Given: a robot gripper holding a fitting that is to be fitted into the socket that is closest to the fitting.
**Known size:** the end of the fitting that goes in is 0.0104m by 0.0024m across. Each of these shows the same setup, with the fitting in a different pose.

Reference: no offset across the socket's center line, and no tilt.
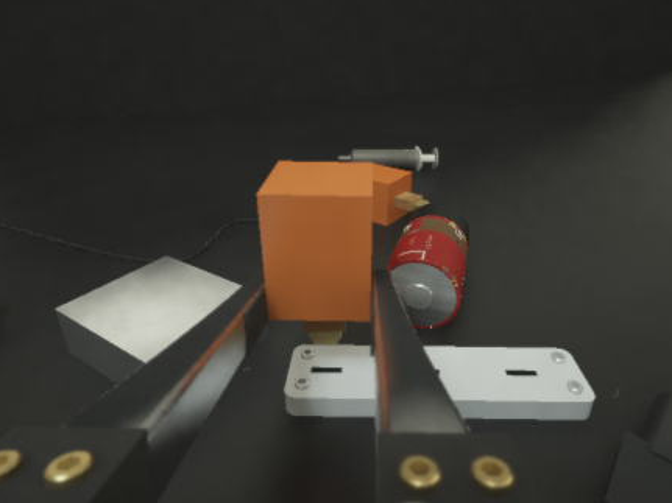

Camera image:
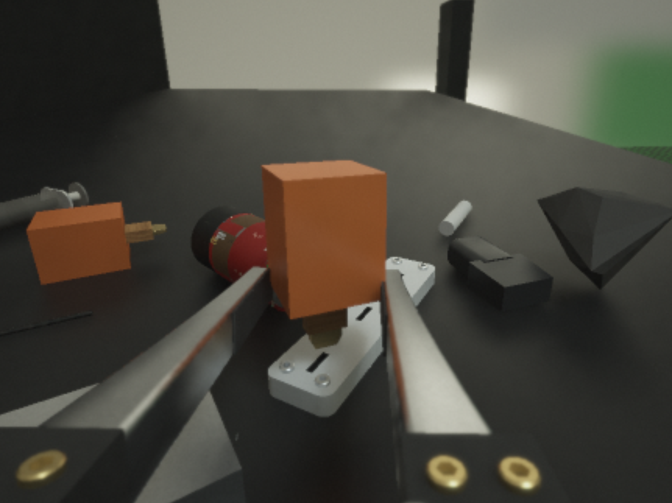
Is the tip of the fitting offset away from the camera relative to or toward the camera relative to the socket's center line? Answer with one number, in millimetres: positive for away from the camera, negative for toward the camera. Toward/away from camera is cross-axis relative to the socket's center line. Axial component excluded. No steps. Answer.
-2.0

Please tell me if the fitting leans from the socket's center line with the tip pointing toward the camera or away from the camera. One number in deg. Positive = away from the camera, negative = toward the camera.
-5

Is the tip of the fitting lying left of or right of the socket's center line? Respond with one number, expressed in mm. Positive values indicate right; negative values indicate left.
2.8
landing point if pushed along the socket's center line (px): x=326, y=365
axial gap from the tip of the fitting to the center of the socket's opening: 7.8 mm

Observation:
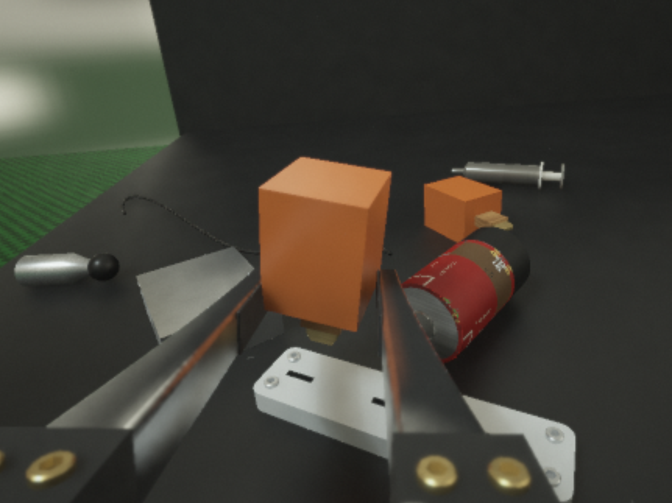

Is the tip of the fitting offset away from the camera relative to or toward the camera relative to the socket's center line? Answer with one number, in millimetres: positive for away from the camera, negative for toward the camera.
-4.0

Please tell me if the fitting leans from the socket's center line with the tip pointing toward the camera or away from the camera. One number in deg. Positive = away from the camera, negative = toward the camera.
5

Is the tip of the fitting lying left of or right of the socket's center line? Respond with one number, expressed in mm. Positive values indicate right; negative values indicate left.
8.9
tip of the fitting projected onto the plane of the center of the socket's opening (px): x=326, y=379
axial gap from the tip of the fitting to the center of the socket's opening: 16.2 mm

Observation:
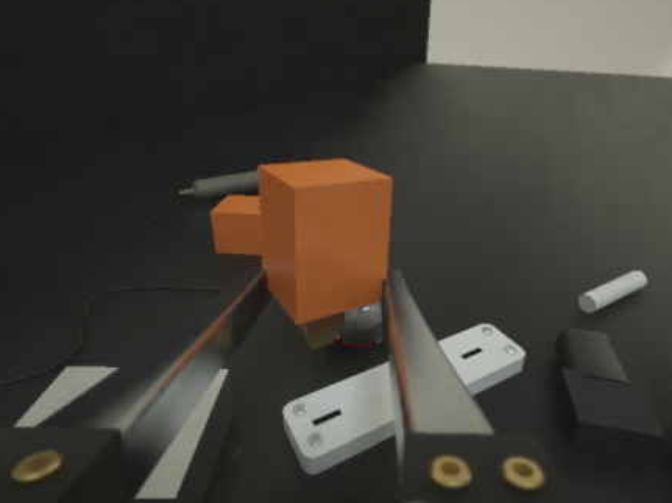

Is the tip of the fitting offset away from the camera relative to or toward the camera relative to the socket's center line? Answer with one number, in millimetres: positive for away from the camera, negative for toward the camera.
2.5

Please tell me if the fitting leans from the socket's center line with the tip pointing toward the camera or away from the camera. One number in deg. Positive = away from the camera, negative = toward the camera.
-5

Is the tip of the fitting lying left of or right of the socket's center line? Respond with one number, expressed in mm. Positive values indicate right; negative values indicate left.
-0.9
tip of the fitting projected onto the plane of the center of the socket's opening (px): x=324, y=411
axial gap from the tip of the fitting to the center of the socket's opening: 30.1 mm

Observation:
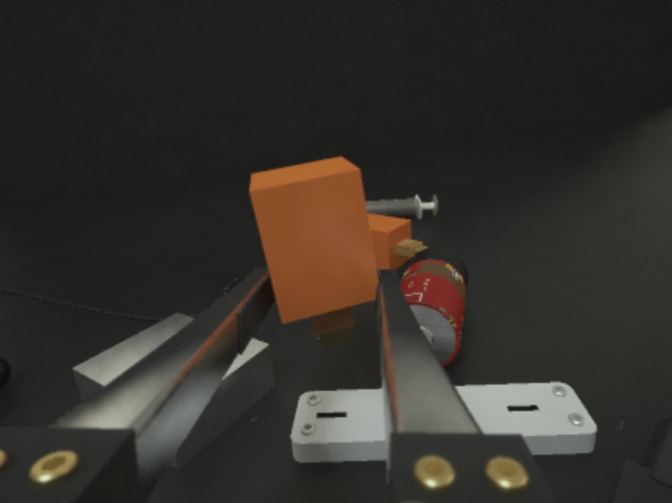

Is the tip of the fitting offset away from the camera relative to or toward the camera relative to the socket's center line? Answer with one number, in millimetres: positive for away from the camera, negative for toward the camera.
-2.9

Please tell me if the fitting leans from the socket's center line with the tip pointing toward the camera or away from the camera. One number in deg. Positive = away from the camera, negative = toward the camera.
-1

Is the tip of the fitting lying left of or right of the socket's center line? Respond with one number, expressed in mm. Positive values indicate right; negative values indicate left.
3.8
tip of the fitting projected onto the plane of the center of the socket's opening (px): x=343, y=419
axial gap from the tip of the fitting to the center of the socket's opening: 29.9 mm

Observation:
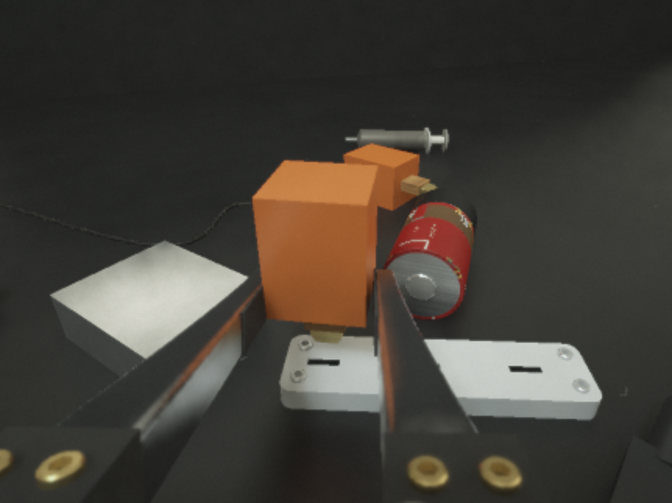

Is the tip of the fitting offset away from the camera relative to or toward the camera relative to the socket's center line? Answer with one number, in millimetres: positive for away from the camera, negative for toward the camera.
3.1

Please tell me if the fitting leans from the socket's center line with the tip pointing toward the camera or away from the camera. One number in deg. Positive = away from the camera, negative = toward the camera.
0

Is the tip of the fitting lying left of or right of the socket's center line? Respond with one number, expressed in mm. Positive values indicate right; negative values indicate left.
1.4
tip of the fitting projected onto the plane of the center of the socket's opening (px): x=327, y=355
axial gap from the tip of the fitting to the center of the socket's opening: 6.3 mm

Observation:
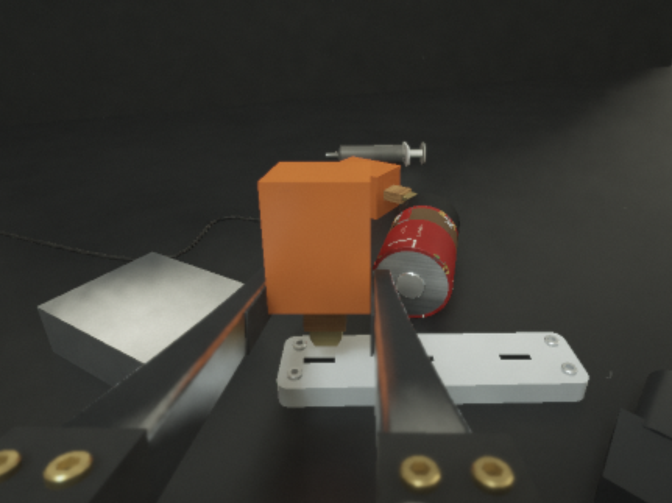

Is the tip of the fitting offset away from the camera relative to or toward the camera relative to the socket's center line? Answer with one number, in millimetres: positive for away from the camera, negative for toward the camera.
-2.1

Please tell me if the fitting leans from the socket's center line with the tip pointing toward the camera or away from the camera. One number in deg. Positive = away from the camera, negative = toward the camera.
-6

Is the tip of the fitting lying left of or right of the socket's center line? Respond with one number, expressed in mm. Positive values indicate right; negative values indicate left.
2.5
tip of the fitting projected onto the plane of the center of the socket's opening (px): x=327, y=363
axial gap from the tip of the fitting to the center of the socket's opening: 8.0 mm

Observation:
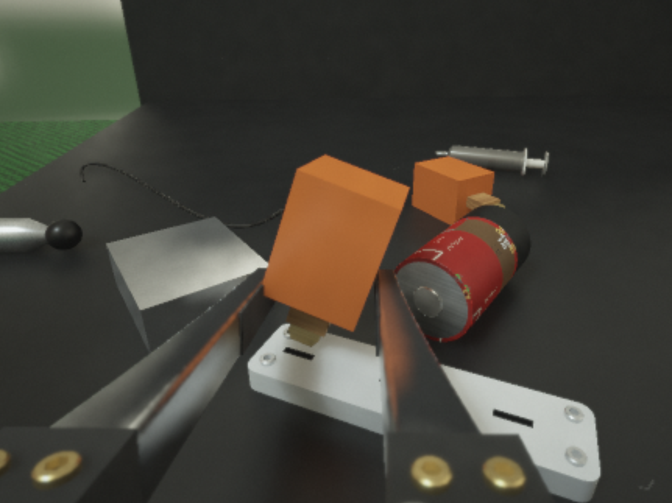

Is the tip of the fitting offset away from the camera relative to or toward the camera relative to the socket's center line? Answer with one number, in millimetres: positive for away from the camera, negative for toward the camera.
2.1

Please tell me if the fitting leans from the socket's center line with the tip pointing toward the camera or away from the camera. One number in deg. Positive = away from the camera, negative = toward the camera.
-1

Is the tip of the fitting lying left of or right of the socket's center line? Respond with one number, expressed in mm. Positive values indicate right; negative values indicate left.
1.2
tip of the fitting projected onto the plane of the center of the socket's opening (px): x=302, y=348
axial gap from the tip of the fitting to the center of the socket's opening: 3.0 mm
